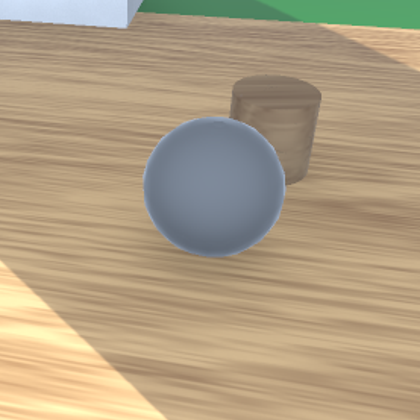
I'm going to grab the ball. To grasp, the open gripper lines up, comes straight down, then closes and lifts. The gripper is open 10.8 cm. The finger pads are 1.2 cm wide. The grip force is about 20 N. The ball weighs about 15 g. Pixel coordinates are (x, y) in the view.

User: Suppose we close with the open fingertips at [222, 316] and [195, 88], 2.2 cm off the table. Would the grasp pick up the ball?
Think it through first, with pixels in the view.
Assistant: Way in: clear.
The fingers overlap it by 1.4 cm from their tips.
Width at the pads: 3.4 cm
Once gripped, the pads press on it about 10° from head-on.
Weight: about 15 g
Center of mass: [212, 186], 0.2 cm horizontally from the middle of where it's gripped
The pads can hold that.
Answer: Yes
